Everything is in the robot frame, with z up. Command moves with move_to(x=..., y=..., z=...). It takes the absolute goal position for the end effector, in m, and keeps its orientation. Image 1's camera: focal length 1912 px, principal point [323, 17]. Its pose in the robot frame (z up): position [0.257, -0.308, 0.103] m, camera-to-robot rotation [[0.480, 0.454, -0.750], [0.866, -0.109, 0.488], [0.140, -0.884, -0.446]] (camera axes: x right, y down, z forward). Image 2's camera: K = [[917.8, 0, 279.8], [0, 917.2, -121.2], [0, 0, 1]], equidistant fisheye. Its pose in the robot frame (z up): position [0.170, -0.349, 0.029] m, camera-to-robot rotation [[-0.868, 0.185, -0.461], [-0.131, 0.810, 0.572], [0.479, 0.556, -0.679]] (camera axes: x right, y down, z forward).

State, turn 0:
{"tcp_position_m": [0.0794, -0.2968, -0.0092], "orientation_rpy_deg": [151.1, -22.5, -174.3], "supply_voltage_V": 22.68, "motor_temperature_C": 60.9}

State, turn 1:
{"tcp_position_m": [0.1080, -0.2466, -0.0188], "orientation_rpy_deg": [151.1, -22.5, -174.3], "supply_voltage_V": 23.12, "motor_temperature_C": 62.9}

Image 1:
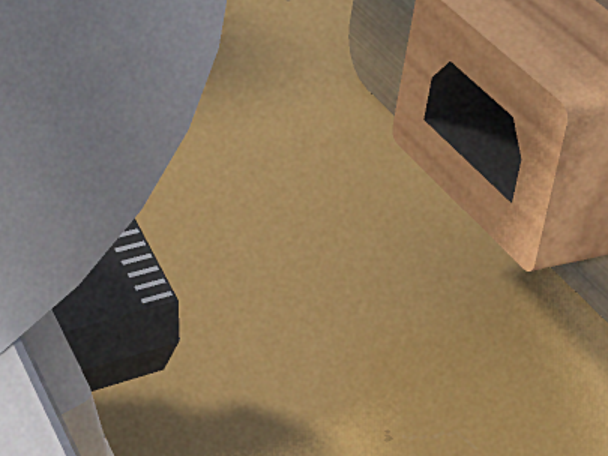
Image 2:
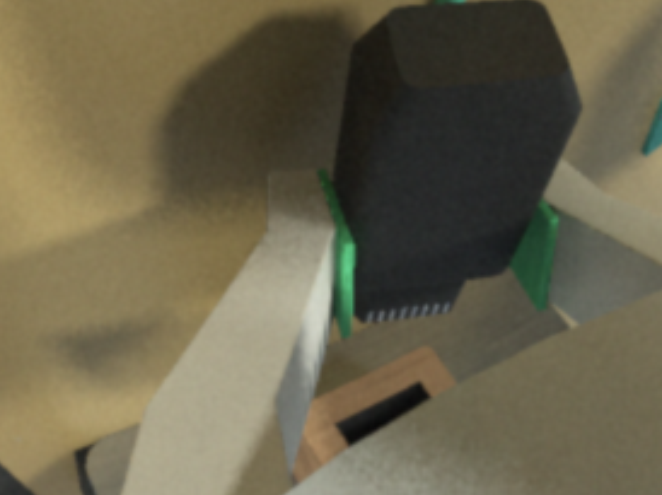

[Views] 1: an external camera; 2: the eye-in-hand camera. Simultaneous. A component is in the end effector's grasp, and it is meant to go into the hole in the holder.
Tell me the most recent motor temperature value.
62.9 C

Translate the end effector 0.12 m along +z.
move_to(x=0.1080, y=-0.2466, z=0.1012)
